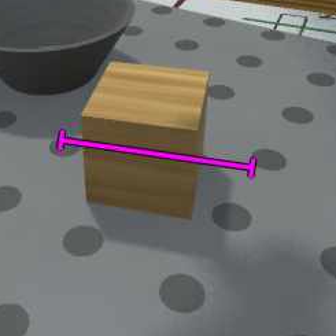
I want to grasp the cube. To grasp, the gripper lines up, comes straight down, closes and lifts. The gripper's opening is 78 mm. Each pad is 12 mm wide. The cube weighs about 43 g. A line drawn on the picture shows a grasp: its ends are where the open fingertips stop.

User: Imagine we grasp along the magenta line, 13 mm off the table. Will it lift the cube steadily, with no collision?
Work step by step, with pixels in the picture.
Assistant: Open fingertips: [61, 140] and [252, 167]
Way in: clear.
The fingers overlap it by 28 mm from their tips.
Width at the pads: 40 mm
Once gripped, the pads press on it head-on.
Weight: about 43 g
Center of mass: [148, 136], 2 mm horizontally from the middle of where it's gripped
The pads can hold that.
Answer: Yes
